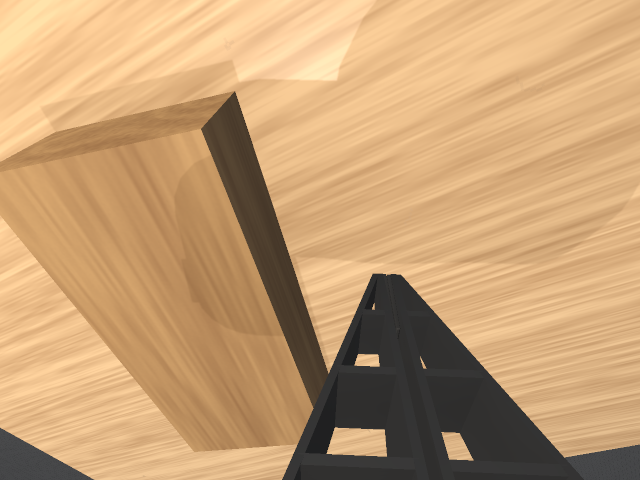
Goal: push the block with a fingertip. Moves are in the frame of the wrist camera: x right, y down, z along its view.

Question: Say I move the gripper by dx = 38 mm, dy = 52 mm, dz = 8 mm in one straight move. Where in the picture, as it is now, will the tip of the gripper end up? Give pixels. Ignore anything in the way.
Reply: [499, 447]

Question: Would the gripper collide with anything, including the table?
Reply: No
